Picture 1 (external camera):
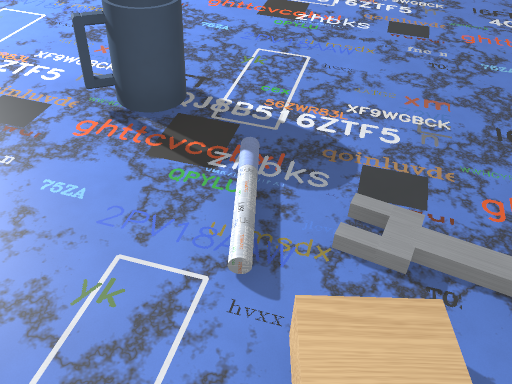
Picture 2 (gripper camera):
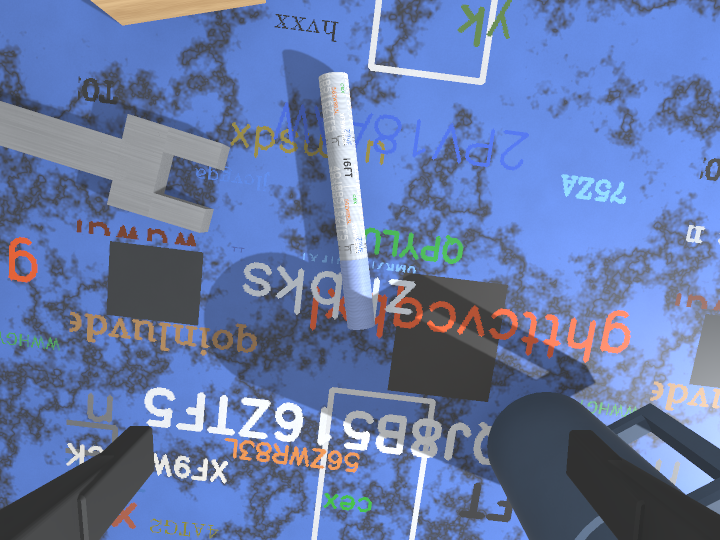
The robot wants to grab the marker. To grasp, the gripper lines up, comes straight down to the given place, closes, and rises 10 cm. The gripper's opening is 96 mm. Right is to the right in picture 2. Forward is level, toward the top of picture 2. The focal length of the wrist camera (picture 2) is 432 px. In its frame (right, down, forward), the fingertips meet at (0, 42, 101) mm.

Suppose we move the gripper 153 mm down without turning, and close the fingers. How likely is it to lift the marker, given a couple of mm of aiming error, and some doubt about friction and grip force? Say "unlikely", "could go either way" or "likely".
could go either way

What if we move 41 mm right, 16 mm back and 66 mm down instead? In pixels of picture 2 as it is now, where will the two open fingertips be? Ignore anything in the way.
(342, 395) and (589, 397)
